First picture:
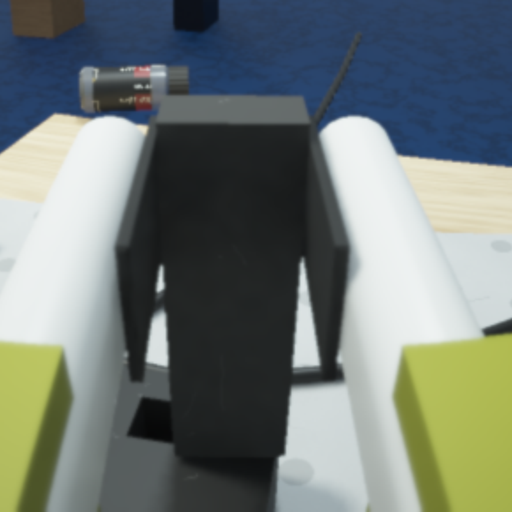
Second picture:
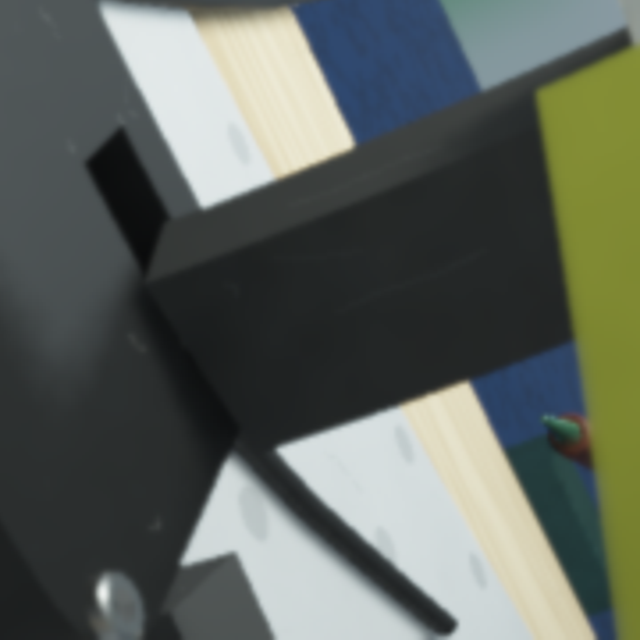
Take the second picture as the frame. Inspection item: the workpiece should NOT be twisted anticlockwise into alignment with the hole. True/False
True

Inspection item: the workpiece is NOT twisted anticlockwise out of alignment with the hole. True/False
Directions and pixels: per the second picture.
False

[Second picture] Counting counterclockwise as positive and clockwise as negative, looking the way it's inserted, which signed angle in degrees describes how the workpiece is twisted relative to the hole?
10°

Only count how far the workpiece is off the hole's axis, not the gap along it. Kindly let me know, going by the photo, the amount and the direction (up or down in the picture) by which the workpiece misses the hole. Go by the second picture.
Down, 11 mm

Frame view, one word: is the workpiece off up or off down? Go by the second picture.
down

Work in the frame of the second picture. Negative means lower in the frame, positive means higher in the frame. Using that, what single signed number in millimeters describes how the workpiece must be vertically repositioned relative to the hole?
+11 mm
